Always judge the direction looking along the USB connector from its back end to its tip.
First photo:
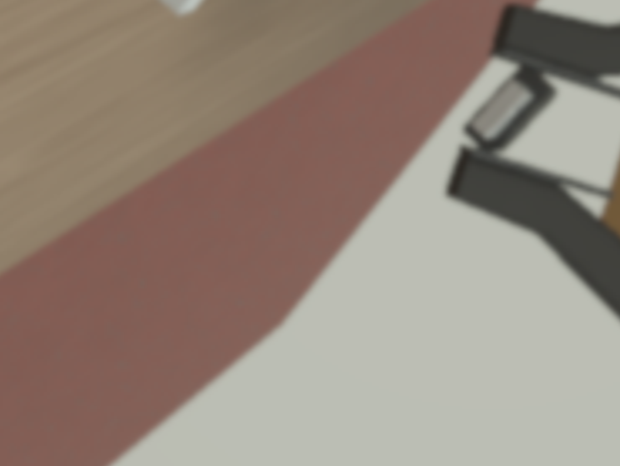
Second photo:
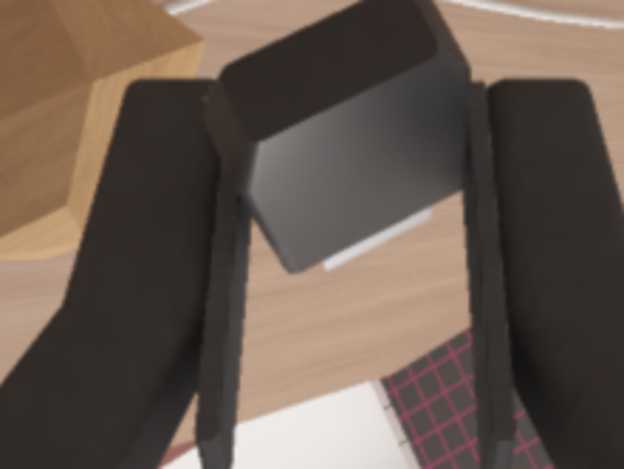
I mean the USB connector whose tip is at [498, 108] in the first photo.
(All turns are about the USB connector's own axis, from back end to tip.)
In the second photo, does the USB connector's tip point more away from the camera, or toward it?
away
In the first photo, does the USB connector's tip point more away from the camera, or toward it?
toward
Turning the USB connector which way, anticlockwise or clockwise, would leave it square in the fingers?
clockwise
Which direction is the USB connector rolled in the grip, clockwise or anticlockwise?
anticlockwise
